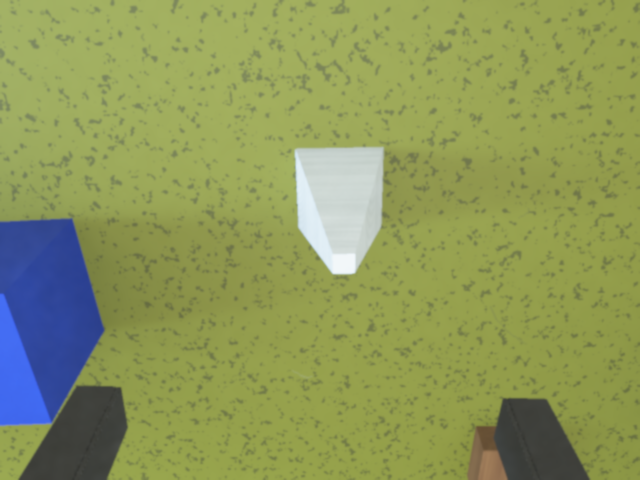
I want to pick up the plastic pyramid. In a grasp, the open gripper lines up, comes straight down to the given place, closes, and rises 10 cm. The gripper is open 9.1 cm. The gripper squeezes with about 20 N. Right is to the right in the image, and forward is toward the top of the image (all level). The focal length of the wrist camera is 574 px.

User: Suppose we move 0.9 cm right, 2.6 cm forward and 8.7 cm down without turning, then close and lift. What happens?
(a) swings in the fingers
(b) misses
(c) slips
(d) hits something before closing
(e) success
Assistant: b

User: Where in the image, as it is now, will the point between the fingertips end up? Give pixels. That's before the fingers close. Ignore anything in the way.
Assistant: [342, 180]

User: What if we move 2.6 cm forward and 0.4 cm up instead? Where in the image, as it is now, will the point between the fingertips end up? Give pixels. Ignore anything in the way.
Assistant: [310, 335]

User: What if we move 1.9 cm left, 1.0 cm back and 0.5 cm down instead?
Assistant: [237, 427]

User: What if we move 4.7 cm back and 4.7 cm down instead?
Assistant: [315, 416]

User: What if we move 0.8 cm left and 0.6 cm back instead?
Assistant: [280, 431]
